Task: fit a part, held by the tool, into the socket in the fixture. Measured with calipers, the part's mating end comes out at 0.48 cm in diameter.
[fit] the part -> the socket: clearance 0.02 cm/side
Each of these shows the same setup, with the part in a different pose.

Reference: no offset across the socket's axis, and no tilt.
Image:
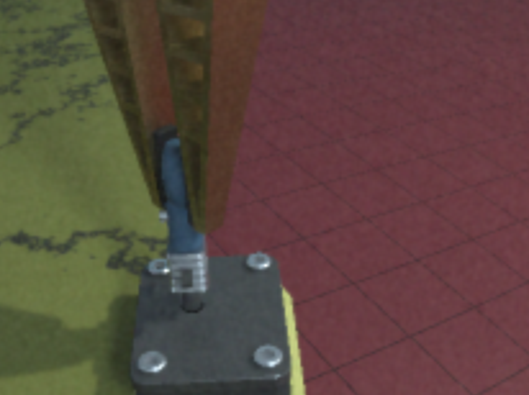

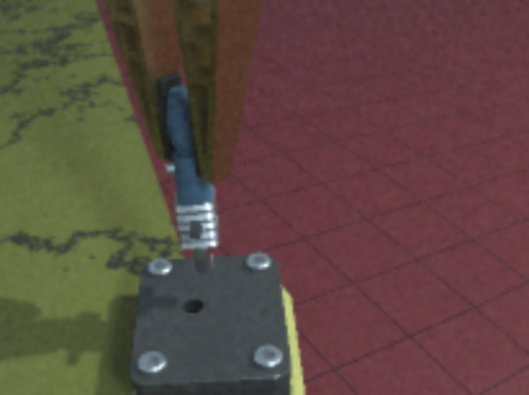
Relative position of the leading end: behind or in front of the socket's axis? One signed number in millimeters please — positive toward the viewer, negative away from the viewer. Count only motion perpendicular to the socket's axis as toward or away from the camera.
-1.2
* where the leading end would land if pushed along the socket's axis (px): x=207, y=301
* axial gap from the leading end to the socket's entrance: 10.7 mm

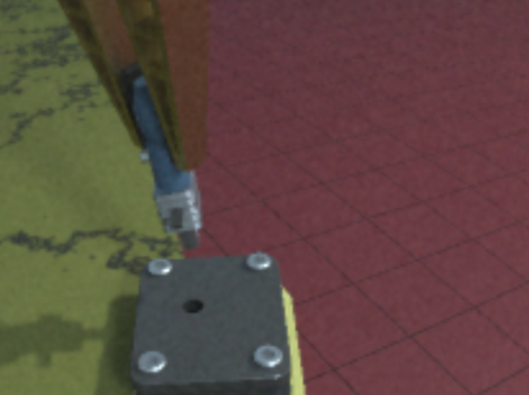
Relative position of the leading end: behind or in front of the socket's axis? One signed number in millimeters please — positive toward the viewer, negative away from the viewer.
-3.6
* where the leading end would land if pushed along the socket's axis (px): x=196, y=296
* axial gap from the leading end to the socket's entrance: 16.9 mm

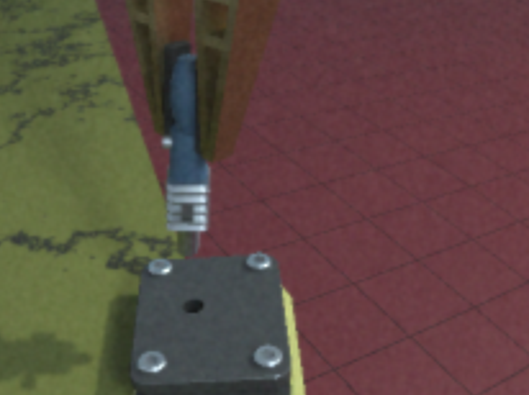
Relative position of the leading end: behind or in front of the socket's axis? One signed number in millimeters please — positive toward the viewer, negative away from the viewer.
5.9
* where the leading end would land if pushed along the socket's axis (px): x=195, y=320
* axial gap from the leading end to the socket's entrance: 21.6 mm

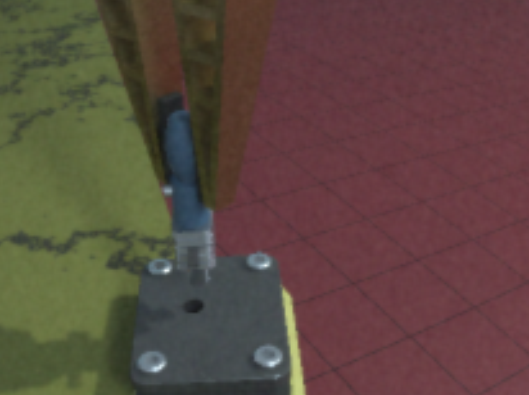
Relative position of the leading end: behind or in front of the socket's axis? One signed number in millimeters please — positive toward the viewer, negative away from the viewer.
3.2
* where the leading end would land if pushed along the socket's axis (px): x=202, y=312
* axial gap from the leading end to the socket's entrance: 10.6 mm

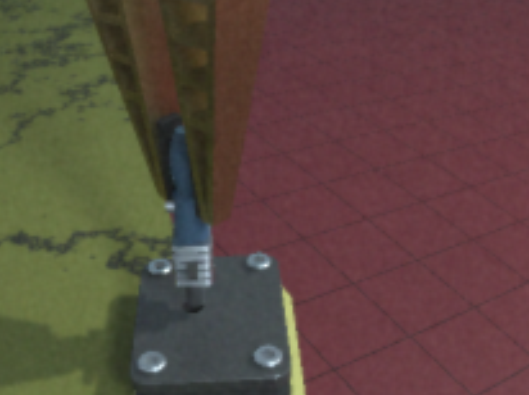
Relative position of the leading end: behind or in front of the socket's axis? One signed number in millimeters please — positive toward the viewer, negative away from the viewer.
3.8
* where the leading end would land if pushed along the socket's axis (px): x=197, y=315
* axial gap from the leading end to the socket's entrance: 4.5 mm

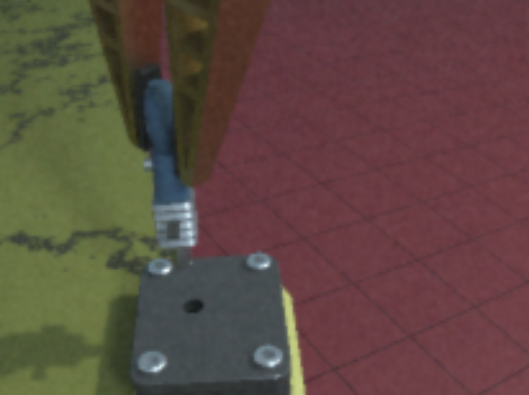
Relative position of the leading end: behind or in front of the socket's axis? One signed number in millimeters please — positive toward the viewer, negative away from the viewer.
2.8
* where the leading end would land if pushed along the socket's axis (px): x=187, y=313
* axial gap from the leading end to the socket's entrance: 15.4 mm

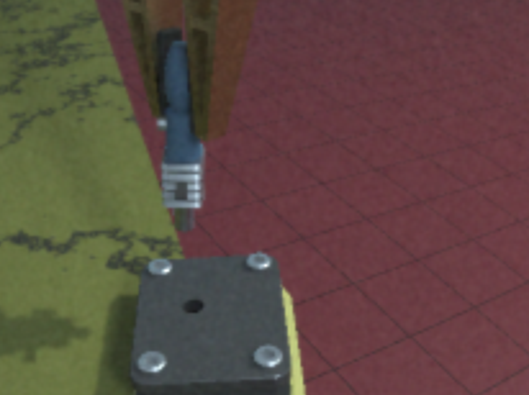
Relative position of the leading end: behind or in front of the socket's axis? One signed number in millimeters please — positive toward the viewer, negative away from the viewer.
-3.8
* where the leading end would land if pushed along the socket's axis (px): x=191, y=296
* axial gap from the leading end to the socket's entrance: 21.9 mm
